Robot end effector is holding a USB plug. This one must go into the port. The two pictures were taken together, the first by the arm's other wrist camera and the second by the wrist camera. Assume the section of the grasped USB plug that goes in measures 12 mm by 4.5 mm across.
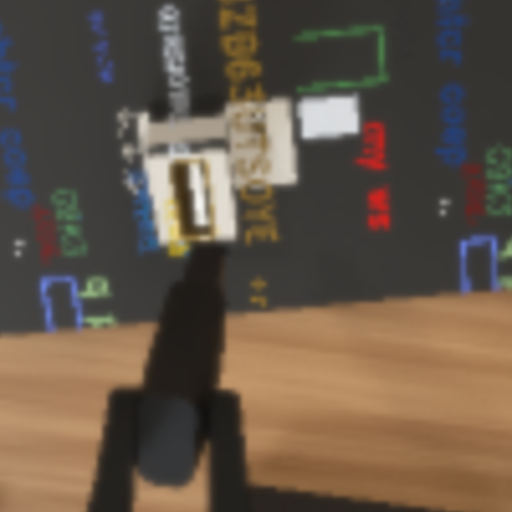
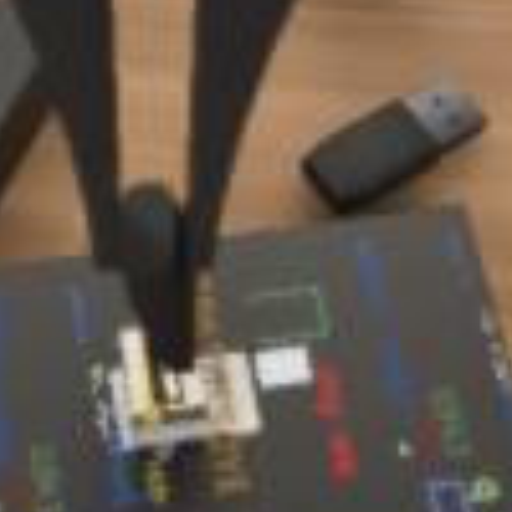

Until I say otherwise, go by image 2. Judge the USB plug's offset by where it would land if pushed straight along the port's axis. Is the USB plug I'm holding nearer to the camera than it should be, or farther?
It's nearer than it should be.
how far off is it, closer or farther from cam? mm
closer, 2 mm
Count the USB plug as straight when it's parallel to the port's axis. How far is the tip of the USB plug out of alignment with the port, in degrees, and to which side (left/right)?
8 degrees, right
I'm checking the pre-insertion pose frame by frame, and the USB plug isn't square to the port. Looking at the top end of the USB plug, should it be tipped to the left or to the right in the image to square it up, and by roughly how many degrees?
To the right, about 8°
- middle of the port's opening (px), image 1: (192, 199)
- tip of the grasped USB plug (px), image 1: (209, 278)
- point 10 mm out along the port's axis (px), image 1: (191, 233)
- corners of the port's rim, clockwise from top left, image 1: (170, 162), (205, 159), (214, 235), (180, 238)
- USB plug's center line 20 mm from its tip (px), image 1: (186, 365)
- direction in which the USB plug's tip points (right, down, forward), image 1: [0.14, -0.42, 0.89]
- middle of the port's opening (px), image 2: (163, 369)
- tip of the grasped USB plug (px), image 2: (180, 336)
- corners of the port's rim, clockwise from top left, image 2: (141, 335), (172, 331), (185, 403), (153, 407)
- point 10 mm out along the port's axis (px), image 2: (163, 343)
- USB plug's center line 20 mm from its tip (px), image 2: (162, 277)
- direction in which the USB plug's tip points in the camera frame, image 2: [0.14, 0.44, 0.89]
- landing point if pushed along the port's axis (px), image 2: (178, 382)
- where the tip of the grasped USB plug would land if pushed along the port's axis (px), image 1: (209, 214)
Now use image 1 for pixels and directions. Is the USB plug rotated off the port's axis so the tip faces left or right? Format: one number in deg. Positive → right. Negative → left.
8
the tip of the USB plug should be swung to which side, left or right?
left
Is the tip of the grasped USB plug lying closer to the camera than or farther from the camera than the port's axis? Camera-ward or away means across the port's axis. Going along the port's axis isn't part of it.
farther
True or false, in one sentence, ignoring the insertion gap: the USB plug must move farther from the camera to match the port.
False, it must not move farther from the camera.
